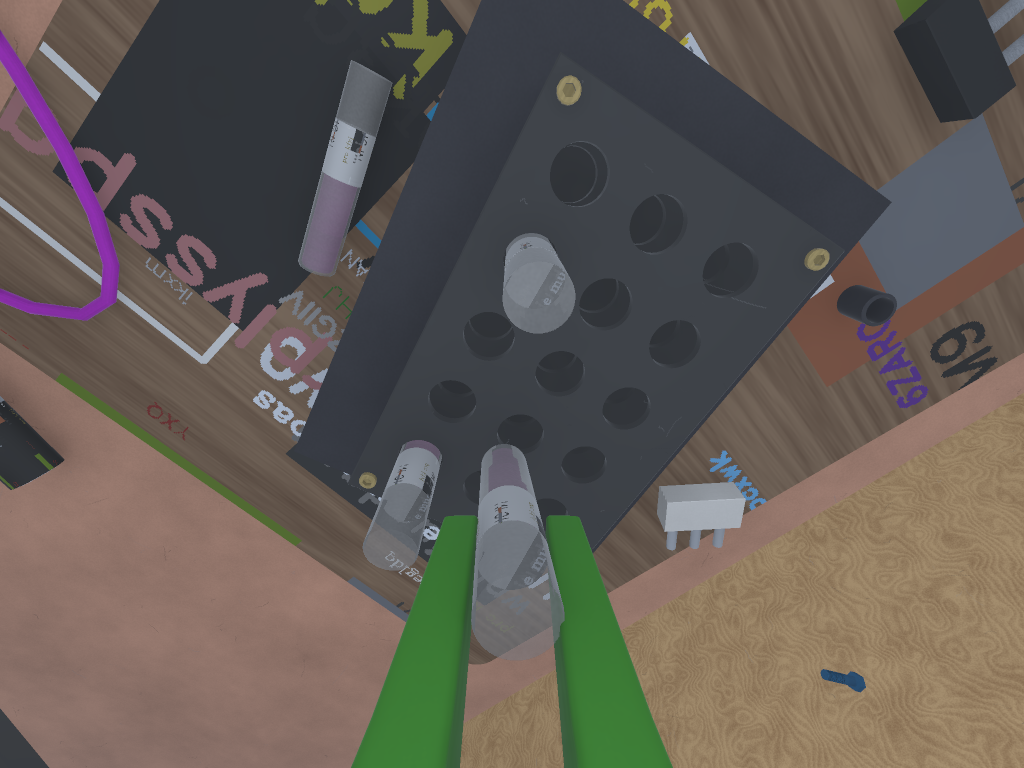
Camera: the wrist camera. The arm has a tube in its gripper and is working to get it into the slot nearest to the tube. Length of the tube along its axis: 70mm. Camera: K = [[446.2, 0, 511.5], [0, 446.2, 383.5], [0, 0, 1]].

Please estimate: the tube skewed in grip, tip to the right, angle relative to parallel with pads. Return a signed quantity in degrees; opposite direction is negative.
-3
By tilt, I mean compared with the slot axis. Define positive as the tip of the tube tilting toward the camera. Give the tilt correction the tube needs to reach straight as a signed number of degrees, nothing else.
17
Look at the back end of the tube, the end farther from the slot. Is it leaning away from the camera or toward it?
Toward it
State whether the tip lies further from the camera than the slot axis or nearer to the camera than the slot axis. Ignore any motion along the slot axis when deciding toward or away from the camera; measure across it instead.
further
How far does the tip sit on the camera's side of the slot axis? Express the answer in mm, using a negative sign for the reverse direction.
-4.8
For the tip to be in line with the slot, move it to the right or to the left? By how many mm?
right, 5.1 mm
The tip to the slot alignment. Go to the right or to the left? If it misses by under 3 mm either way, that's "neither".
right
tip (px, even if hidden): [503, 464]
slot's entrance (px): [520, 434]
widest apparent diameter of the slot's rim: 46 px
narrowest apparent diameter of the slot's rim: 39 px
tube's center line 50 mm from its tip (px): [511, 548]
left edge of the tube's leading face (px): [483, 465]
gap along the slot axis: 9.3 mm
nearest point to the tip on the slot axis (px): [520, 451]
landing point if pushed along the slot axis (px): [504, 447]
